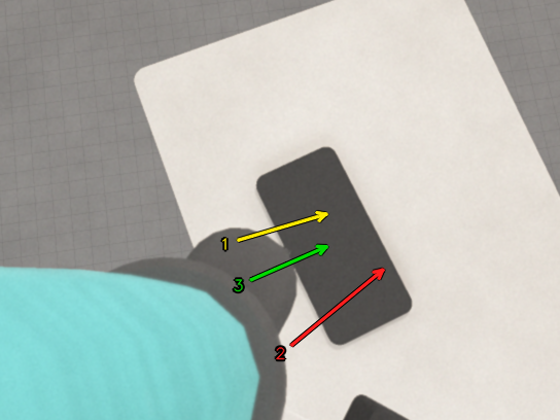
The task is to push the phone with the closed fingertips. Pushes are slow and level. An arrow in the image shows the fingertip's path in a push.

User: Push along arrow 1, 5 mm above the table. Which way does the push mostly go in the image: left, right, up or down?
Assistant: right

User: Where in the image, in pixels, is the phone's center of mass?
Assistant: (332, 243)

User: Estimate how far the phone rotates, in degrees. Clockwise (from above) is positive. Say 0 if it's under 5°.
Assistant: 32
